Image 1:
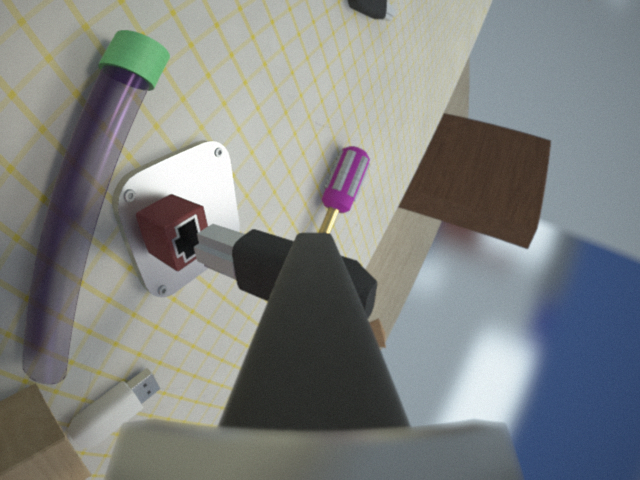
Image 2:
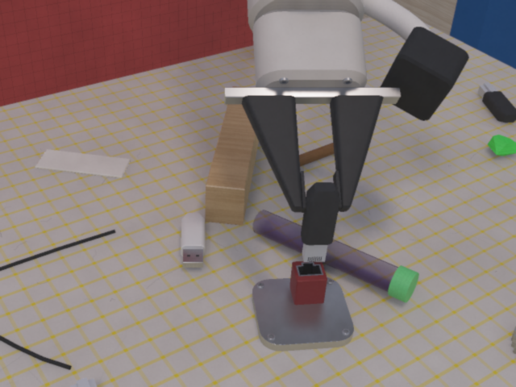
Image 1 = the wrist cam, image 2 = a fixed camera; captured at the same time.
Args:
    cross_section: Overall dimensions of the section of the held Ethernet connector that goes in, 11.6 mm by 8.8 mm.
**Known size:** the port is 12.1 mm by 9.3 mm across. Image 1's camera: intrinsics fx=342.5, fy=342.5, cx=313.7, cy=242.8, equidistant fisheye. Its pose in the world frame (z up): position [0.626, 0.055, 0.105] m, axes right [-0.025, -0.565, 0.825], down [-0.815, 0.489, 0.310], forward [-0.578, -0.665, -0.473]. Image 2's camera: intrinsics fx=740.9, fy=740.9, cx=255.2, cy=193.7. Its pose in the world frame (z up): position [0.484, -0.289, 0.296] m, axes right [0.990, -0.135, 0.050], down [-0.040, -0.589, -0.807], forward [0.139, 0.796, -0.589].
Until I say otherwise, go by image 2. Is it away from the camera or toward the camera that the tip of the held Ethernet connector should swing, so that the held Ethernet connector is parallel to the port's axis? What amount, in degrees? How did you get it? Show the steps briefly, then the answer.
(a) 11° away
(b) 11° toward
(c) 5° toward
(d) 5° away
Tip at (313, 257)
50 mm back along its center line: (324, 188)
If it were straight, that would be at (322, 182)
The difference has a component of 5.3 px toward the camera
At about 1.14 px/mm, that's 5.3 / 1.14 = 4.6 mm
Its tail end leans asin(4.6 / 50) = 5° that way, so its tip points away from the camera
So: c
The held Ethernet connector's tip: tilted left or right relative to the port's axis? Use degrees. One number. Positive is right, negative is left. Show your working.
Tip at (313, 257)
50 mm back along its center line: (324, 188)
If it were straight, that would be at (322, 182)
The difference has a component of 2.3 px right
At about 2.0 px/mm, that's 2.3 / 2.0 = 1.2 mm
Its tail end leans asin(1.2 / 50) = 1° that way, so its tip points left
So: -1
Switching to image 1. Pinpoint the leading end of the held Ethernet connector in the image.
(207, 244)
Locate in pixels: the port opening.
(190, 239)
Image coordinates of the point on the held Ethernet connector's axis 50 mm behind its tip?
(365, 302)
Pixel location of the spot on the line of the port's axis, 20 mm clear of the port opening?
(233, 260)
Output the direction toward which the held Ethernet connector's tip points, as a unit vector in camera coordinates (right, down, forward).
[-0.88, -0.26, 0.41]
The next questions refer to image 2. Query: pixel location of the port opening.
(309, 270)
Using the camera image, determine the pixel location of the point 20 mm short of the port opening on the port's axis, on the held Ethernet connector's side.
(313, 242)
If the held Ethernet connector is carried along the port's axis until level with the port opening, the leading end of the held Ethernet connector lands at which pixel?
(311, 270)
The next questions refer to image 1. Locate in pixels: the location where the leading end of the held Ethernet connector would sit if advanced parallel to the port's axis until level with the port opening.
(189, 235)
